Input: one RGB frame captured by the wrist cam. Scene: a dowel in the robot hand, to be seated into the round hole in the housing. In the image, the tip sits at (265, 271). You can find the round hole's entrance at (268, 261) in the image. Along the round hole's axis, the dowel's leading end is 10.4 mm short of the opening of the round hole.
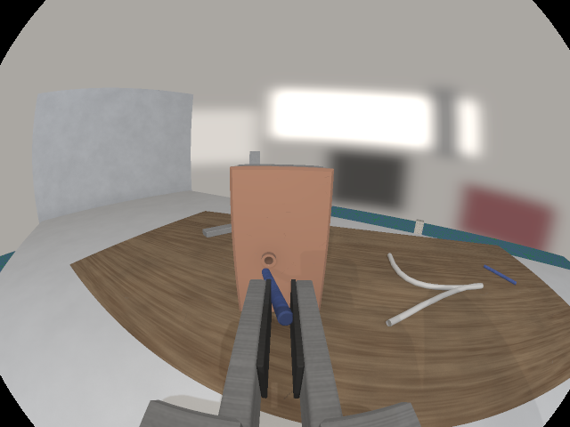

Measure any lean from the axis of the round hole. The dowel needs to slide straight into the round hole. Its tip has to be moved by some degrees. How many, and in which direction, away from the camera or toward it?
18 degrees, toward the camera.
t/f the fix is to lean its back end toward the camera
false
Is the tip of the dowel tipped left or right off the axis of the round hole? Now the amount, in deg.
Left, 6°
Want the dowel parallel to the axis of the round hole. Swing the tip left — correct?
No
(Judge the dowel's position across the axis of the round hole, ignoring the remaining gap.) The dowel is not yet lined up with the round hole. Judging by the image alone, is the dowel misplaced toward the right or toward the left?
Toward the left
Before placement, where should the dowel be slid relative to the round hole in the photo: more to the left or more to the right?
It should be slid more to the right.
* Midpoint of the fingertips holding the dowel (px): (280, 298)
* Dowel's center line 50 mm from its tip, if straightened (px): (262, 339)
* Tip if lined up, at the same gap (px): (268, 269)
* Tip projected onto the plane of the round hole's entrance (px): (266, 263)
